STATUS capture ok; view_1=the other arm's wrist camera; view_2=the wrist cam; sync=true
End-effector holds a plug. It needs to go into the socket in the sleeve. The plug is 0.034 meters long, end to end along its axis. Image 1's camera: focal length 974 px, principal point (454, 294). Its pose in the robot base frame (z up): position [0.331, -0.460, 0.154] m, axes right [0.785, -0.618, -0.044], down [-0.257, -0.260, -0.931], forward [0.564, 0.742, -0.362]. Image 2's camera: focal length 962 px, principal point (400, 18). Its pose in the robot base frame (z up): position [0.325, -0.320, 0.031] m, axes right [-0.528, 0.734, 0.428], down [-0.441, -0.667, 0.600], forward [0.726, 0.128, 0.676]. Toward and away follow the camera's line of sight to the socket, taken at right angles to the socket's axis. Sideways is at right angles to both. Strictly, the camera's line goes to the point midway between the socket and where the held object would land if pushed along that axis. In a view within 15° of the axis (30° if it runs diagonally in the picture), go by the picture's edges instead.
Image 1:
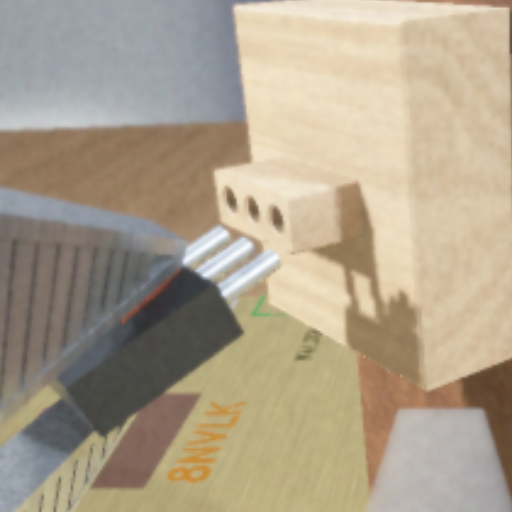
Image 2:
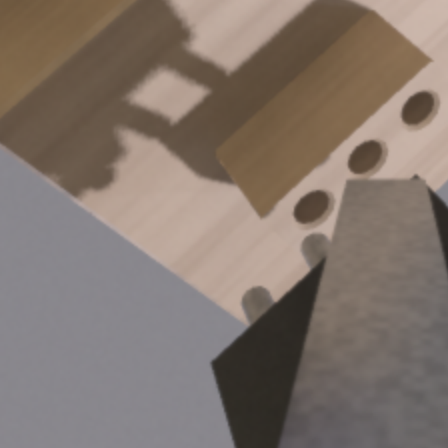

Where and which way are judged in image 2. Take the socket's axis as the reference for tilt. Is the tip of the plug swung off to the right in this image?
Yes.

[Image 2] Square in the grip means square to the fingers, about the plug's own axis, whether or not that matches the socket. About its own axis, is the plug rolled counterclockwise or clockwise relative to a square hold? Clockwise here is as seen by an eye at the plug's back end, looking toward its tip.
counterclockwise

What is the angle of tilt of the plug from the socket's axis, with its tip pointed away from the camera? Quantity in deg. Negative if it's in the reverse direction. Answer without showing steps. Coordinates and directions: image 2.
+20

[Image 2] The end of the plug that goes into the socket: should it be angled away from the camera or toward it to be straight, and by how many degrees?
Toward the camera, 20°
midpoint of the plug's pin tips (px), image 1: (249, 245)
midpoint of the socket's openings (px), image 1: (251, 210)
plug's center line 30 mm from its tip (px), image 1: (76, 365)
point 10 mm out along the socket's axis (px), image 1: (193, 224)
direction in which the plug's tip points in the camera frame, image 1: [0.71, -0.57, 0.41]
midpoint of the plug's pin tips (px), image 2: (315, 246)
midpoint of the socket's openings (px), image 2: (367, 159)
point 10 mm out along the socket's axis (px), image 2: (415, 212)
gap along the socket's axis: 6 mm
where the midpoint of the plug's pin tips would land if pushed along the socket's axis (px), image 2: (289, 213)
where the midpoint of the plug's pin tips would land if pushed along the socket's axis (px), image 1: (283, 237)
